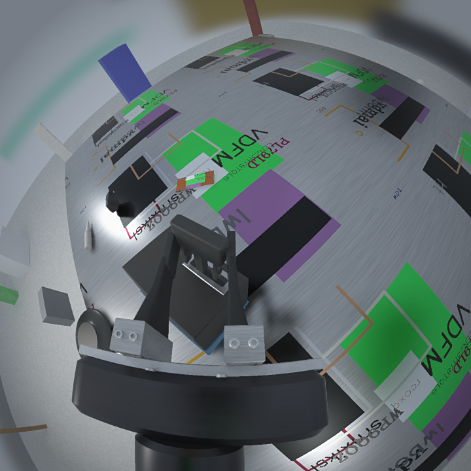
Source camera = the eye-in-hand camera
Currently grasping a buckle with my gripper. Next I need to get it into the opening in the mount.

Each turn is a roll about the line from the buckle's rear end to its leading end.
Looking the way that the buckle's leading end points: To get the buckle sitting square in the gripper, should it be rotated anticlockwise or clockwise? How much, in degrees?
anticlockwise, 29°
